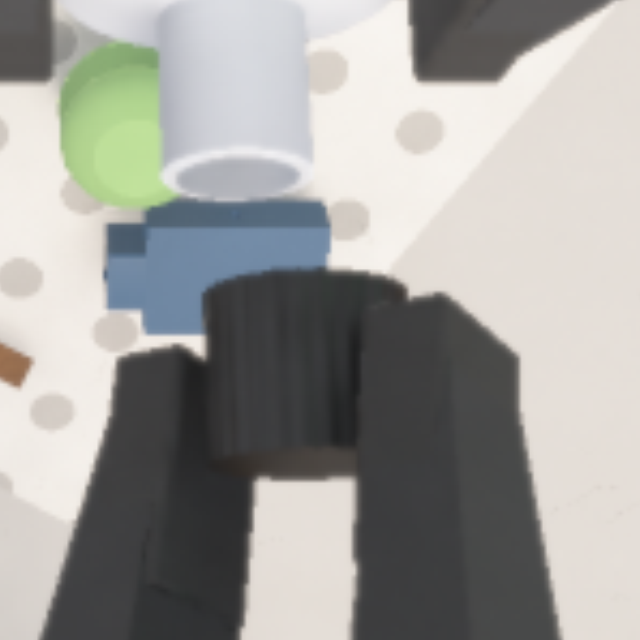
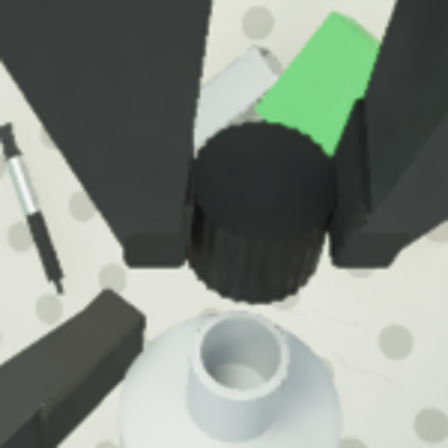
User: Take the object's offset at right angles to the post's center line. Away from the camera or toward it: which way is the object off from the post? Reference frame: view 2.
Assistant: away
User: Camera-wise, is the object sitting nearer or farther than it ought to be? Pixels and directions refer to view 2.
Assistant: farther
